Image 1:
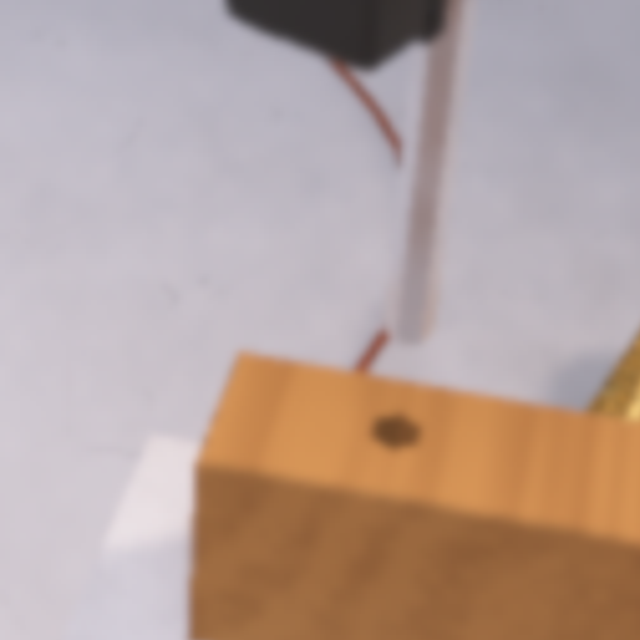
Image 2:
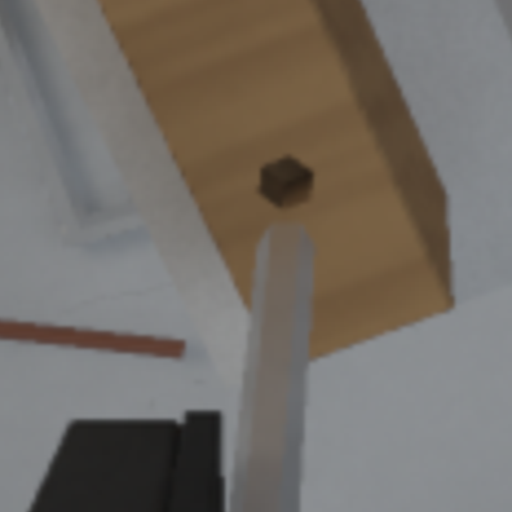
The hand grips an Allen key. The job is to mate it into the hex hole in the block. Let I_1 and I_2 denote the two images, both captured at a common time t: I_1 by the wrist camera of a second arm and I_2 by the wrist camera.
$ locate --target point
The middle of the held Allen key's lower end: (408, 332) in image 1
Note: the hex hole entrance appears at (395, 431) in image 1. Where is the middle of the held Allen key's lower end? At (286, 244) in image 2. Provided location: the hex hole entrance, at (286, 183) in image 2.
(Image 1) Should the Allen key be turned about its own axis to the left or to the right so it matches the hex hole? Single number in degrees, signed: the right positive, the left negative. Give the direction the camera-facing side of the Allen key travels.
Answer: 22.4
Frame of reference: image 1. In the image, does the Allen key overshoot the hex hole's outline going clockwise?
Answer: Yes.
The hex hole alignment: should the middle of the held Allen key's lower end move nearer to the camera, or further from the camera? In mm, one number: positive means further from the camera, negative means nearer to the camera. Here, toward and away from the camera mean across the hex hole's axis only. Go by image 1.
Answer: 0.6
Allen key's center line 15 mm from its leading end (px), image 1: (425, 188)
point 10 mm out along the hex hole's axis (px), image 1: (405, 344)
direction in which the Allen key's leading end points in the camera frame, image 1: [-0.09, 0.84, 0.54]
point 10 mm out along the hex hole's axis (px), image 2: (281, 237)
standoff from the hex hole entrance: 11.8 mm
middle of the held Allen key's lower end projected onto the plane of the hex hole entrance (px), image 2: (291, 179)
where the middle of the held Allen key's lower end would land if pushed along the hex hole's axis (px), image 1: (396, 435)
